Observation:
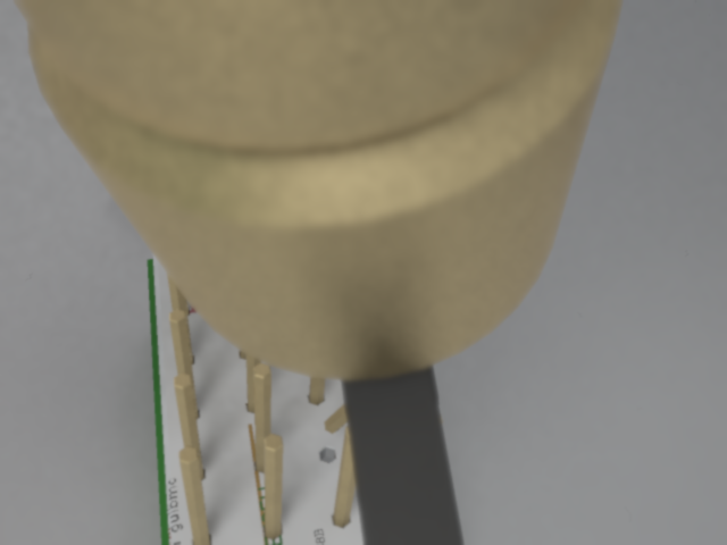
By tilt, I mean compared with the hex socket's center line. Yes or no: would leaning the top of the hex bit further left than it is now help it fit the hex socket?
yes
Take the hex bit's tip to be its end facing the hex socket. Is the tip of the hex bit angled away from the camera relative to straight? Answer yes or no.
yes
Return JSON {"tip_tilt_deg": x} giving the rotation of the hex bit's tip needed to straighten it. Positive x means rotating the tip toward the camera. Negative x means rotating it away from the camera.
{"tip_tilt_deg": 11}
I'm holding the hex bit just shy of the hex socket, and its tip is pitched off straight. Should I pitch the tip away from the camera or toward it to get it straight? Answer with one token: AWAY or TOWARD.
TOWARD
